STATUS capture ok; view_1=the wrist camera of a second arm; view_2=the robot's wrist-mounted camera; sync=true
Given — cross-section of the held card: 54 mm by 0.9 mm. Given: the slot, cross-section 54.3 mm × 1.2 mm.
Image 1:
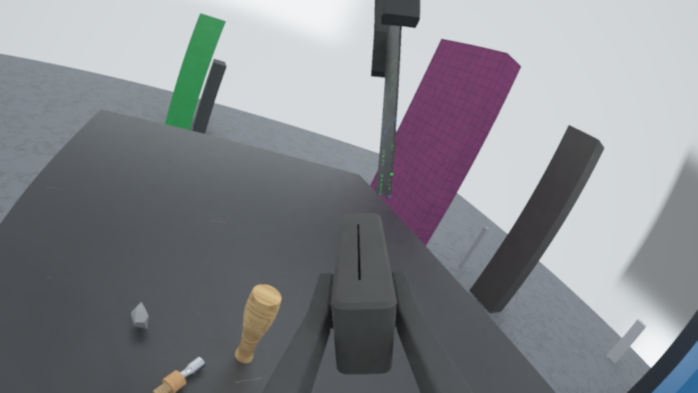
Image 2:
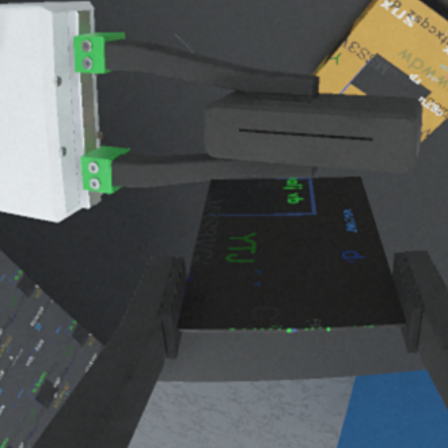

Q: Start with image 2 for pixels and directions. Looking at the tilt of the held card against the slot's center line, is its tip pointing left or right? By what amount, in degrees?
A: Left, 16°
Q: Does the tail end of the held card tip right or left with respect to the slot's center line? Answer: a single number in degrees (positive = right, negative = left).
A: 16
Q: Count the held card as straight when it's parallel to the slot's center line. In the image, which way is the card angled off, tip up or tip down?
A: Tip up
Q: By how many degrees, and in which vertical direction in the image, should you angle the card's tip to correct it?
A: 6° down
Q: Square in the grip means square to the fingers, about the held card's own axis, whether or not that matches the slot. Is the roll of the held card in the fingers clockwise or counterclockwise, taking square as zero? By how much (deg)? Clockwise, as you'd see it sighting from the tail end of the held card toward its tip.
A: 0°
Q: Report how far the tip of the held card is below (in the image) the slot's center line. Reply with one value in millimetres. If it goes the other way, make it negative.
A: 10.3
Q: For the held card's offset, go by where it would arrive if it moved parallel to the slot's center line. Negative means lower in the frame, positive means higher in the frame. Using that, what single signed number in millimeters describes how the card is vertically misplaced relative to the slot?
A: -10.3 mm
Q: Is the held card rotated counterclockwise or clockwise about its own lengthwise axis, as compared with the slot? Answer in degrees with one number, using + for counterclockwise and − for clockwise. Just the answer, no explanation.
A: 0
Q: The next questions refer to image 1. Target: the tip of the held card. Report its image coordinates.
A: (381, 195)
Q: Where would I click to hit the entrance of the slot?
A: (358, 247)
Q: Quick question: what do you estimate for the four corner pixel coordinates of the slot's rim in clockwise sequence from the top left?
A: (357, 224), (359, 224), (361, 278), (358, 278)
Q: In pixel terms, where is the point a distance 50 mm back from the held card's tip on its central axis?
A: (390, 83)
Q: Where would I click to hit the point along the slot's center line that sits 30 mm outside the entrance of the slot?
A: (357, 185)
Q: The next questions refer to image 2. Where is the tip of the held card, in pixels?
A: (285, 179)
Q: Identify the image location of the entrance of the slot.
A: (303, 134)
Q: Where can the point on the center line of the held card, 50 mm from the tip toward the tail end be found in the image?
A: (288, 251)
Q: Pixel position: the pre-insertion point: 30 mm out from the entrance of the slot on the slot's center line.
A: (283, 155)
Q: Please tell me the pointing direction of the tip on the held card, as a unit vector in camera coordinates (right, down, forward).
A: [-0.02, -0.28, 0.96]
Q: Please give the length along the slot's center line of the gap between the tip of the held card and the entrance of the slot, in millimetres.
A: 25.1 mm
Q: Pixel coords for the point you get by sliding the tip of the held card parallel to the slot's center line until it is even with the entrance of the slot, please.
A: (302, 159)
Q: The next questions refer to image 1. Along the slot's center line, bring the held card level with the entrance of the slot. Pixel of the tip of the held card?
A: (381, 247)
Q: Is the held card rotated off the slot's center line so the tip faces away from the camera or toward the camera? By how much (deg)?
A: Toward, 17°
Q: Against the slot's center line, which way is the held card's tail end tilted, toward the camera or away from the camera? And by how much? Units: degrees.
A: Away, 17°
